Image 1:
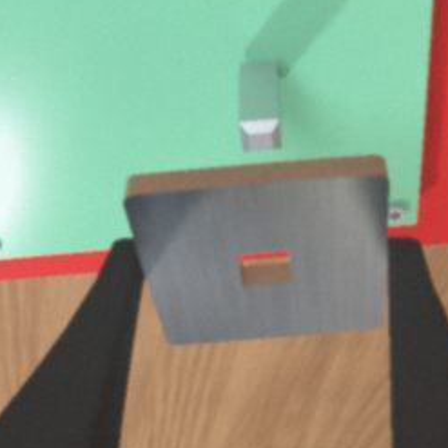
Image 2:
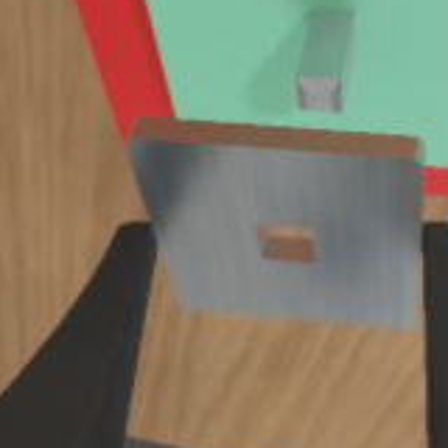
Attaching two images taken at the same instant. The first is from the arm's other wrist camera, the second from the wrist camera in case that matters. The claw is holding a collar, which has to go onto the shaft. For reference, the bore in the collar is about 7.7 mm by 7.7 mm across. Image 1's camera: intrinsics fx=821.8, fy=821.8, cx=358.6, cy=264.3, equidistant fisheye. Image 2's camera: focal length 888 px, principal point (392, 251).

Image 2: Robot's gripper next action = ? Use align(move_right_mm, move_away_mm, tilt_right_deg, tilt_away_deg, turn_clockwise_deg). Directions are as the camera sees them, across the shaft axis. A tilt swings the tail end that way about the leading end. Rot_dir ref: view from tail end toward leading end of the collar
align(0.0, 0.0, 0, 0, 0)
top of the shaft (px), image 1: (261, 141)
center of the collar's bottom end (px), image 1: (264, 248)
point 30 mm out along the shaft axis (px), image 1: (265, 276)
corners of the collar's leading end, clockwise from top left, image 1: (122, 173), (386, 151), (381, 308), (169, 325)
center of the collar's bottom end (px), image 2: (291, 220)
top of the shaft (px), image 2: (318, 102)
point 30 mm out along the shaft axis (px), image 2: (284, 252)
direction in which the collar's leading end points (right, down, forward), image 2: [0.10, -0.78, 0.61]
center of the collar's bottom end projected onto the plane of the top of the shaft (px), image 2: (318, 101)
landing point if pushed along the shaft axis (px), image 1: (261, 141)
